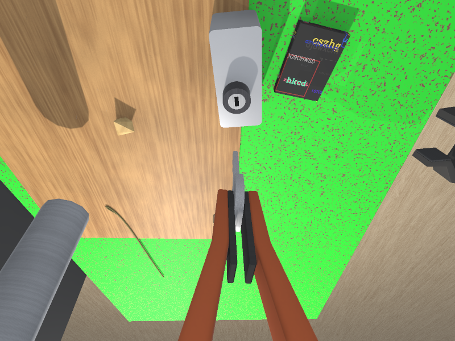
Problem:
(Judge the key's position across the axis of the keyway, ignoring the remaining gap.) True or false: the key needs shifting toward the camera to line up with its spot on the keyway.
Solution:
False
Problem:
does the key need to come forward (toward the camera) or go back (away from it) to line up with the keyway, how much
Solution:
back, 6.0 mm
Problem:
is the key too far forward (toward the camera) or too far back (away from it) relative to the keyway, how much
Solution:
too far forward, 6.0 mm
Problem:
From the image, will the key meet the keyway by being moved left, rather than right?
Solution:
No
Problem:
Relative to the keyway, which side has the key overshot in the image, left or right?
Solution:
Left
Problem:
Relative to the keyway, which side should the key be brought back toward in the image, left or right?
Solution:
Right
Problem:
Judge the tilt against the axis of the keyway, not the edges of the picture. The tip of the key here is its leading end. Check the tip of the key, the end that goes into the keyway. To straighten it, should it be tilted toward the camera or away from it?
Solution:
Toward the camera
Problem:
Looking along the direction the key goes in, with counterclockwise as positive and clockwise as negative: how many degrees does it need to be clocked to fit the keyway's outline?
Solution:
10.1°
